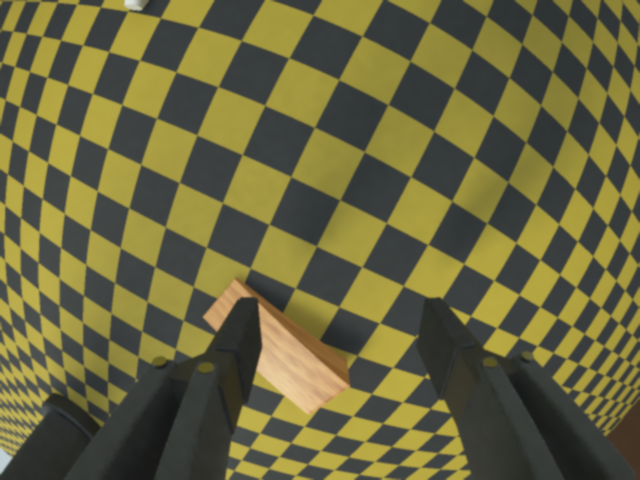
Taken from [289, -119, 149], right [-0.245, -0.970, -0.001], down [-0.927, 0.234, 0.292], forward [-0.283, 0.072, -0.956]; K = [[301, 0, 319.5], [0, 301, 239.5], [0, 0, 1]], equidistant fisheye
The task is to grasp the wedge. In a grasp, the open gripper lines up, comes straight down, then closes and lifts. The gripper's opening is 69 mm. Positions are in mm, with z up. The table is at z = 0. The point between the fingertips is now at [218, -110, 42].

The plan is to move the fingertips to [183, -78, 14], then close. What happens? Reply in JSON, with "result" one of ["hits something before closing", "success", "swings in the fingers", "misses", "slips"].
{"result": "slips"}

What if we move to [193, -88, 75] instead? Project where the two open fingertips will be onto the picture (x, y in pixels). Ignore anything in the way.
[217, 423] and [390, 428]
